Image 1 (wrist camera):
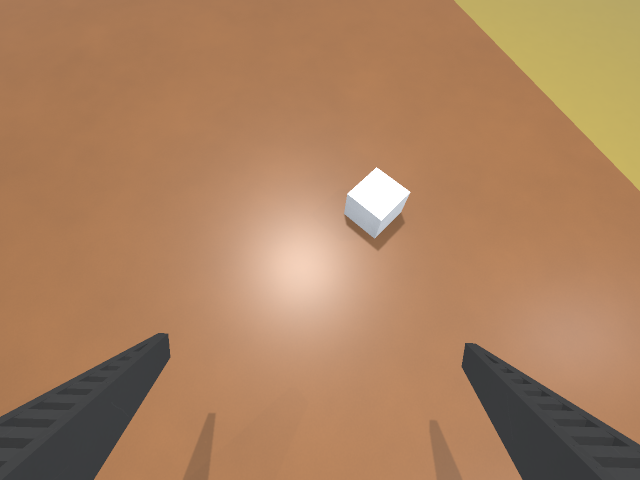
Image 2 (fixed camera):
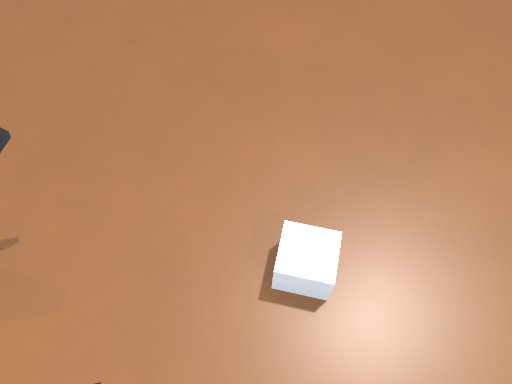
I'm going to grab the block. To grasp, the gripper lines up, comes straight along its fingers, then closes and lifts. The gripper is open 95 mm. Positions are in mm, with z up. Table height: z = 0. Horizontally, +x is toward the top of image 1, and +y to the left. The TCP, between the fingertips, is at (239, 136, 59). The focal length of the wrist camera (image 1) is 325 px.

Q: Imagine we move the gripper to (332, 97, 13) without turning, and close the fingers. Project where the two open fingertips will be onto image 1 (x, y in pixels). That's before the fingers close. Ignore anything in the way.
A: (301, 189) and (466, 194)

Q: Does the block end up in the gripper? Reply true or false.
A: true
